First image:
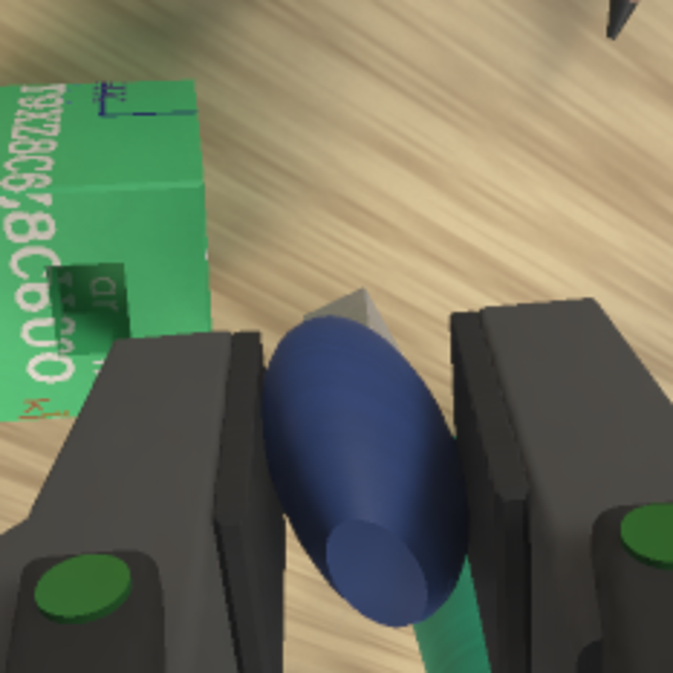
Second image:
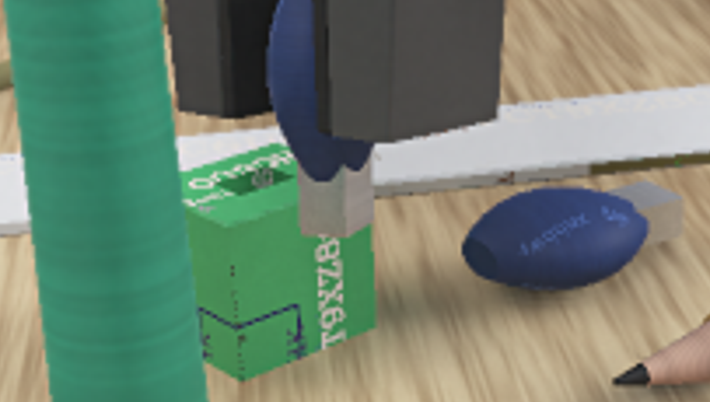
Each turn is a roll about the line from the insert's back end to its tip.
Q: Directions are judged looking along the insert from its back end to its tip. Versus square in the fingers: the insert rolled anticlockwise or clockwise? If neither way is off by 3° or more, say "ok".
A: anticlockwise
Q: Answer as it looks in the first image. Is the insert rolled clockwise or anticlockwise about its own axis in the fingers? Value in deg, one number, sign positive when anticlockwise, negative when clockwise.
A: 22.6
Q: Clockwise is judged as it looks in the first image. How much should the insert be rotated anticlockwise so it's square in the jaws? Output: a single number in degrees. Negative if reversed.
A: -22.6
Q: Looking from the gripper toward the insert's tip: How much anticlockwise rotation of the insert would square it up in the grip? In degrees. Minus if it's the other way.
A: -22.6
